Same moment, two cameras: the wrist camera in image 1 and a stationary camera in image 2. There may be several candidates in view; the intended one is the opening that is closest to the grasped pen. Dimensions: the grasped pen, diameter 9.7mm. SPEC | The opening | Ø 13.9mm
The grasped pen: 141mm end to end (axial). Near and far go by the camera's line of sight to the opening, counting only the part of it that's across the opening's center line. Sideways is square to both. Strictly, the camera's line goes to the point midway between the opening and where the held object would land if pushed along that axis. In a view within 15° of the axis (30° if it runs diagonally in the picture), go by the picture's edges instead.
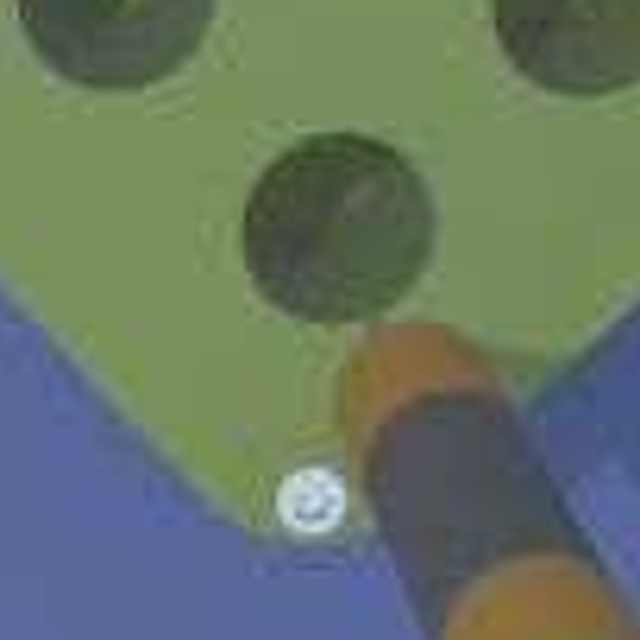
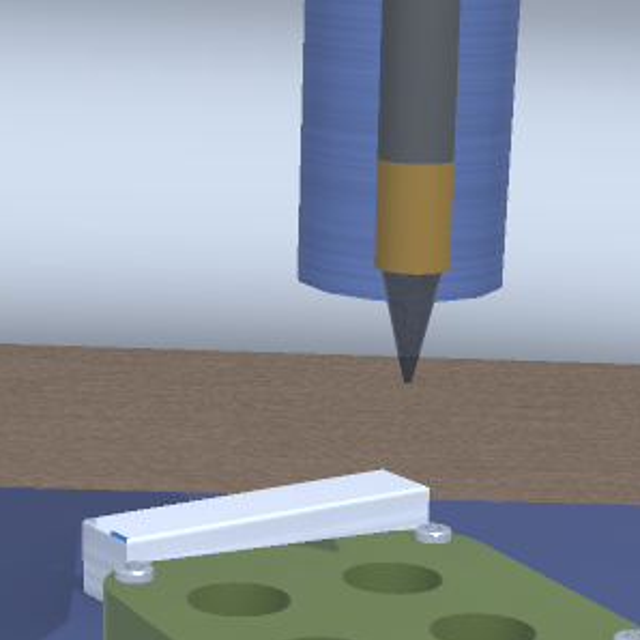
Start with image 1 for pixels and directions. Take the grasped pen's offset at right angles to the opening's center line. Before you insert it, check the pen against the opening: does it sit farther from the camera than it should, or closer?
Closer
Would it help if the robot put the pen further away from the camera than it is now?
Yes
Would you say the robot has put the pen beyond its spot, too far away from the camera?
No
